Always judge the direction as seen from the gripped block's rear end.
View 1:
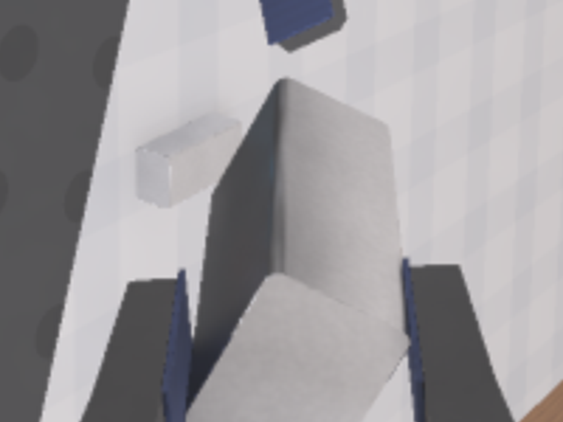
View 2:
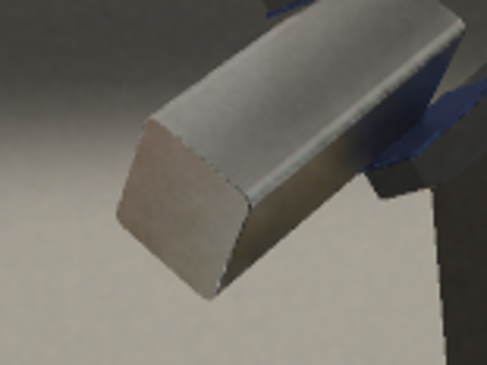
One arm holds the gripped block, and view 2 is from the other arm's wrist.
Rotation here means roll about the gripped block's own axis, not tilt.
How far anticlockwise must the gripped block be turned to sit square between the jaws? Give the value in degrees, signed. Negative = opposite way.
31

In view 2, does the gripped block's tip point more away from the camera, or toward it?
toward

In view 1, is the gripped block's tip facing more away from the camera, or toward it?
away
